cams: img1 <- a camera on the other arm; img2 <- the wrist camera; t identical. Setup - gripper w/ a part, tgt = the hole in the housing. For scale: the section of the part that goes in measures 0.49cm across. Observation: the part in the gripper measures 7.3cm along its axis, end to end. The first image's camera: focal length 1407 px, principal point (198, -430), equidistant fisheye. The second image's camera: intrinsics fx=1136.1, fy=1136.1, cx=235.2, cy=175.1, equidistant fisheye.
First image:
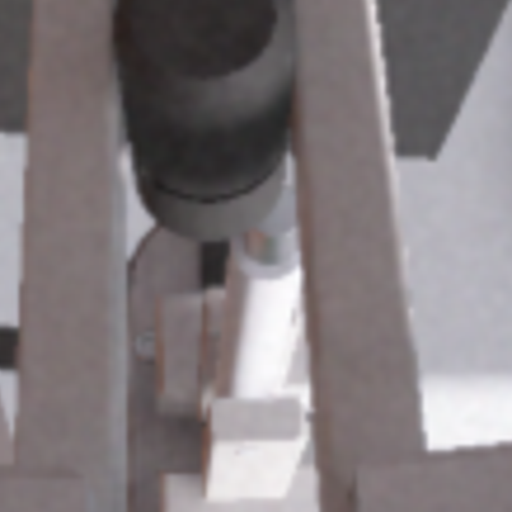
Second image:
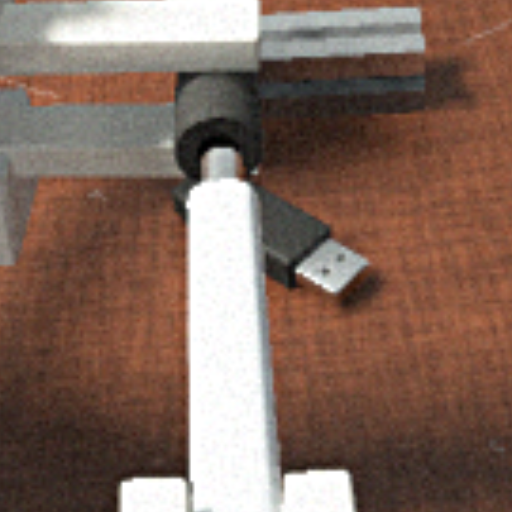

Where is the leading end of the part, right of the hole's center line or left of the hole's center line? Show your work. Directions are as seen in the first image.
Tip at (274, 209), hole at (209, 174)
Gap along the axis ≈ 8.8 mm
Pushed straight in, it lands at (277, 165)
Its miss has a component of 67.5 px right
Scale that way ≈ 13.35 px/mm
Offset = 67.5 / 13.35 = 5.1 mm
So: Right

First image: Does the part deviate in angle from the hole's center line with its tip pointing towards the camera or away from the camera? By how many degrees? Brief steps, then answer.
Tip at (274, 209)
50 mm back along its center line: (245, 370)
If it were straight, that would be at (263, 375)
The difference has a component of 5.0 px away from the camera
At about 8.32 px/mm, that's 5.0 / 8.32 = 0.6 mm
Its rear end leans asin(0.6 / 50) = 1° that way, so its tip points towards the camera
So: 1° towards

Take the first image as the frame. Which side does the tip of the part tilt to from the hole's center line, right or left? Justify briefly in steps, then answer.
Tip at (274, 209)
50 mm back along its center line: (245, 370)
If it were straight, that would be at (263, 375)
The difference has a component of 18.7 px left
At about 9.04 px/mm, that's 18.7 / 9.04 = 2.1 mm
Its rear end leans asin(2.1 / 50) = 2° that way, so its tip points right
So: Right
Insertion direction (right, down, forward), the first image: [-0.02, -0.75, -0.66]
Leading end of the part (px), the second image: (221, 162)
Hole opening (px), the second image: (218, 152)
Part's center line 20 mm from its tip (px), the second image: (227, 288)
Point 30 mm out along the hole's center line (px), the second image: (221, 326)
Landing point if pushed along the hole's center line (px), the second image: (221, 118)

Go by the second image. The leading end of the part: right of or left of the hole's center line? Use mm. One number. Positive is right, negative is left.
+0.4
